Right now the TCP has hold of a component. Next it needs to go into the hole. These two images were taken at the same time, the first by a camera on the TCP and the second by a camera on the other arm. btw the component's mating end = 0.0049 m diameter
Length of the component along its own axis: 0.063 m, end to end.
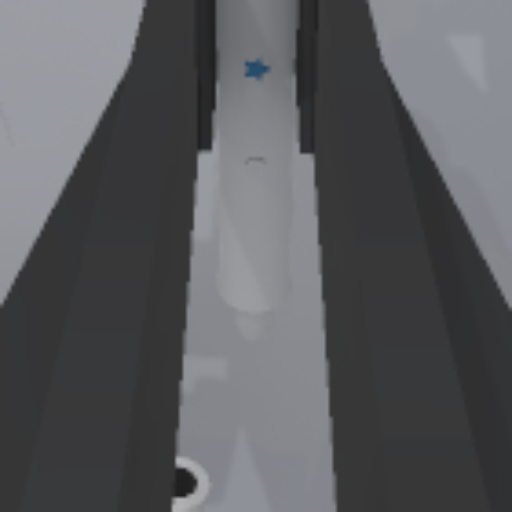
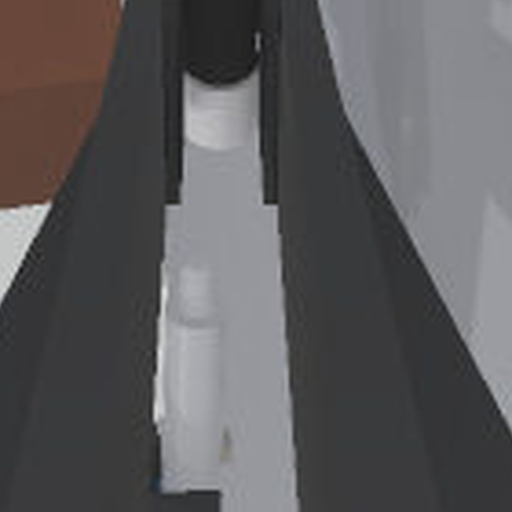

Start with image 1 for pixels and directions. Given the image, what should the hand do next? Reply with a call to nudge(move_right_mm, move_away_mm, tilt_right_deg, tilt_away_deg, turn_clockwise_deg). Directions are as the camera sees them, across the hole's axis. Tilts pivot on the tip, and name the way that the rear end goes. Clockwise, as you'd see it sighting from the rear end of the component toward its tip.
nudge(-5.8, 1.0, 9, 3, 0)
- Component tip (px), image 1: [255, 332]
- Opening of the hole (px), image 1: [178, 481]
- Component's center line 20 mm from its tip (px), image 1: [255, 202]
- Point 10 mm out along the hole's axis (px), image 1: [189, 427]
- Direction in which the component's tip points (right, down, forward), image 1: [0.01, 0.90, 0.43]
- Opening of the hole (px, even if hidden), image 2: [218, 125]
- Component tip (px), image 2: [198, 264]
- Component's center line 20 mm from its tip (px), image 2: [194, 379]
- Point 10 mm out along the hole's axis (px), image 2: [216, 188]
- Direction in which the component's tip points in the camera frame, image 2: [0.04, -0.92, -0.40]
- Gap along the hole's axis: 29 mm
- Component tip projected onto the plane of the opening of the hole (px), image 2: [200, 97]
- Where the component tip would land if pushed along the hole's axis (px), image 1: [218, 497]
